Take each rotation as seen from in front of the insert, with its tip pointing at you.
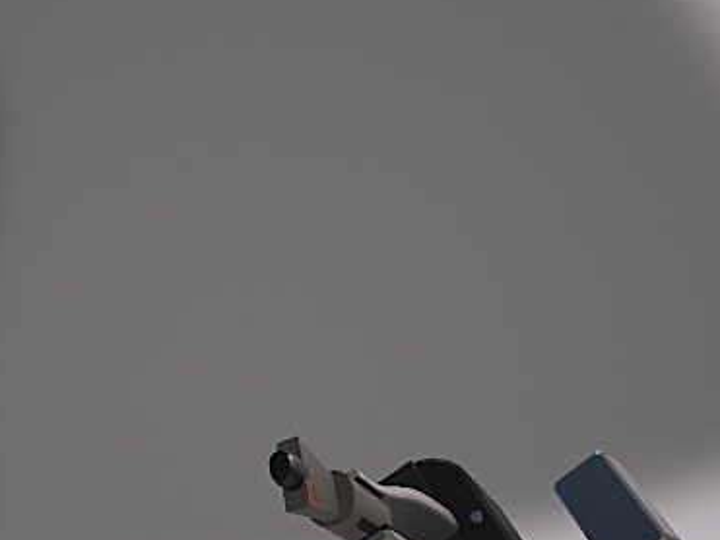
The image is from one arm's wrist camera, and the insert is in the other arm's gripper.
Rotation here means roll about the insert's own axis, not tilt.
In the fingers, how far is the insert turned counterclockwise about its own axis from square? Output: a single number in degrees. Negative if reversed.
-17.4
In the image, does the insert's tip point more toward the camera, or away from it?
Toward
